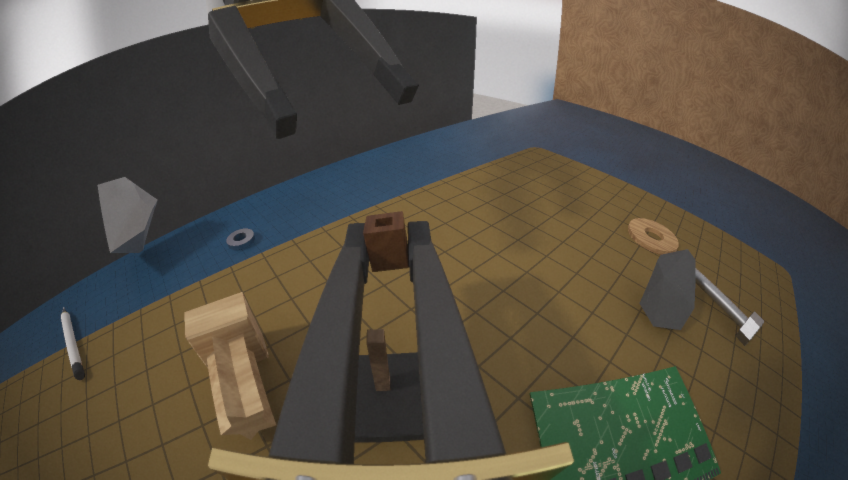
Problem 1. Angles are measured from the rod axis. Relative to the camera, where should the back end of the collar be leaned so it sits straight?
Toward the camera
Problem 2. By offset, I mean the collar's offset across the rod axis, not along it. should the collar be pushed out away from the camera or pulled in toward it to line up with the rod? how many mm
pulled in toward the camera, 39.1 mm
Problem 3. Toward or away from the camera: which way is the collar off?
Away from the camera
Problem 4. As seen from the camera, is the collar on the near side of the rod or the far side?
far
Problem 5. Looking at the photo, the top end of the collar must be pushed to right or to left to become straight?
right
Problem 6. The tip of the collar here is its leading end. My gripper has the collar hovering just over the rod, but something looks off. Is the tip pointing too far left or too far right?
Too far right.
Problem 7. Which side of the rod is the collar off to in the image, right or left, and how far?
Right, 8.9 mm
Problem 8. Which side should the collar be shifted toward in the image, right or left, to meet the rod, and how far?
Left, 8.9 mm
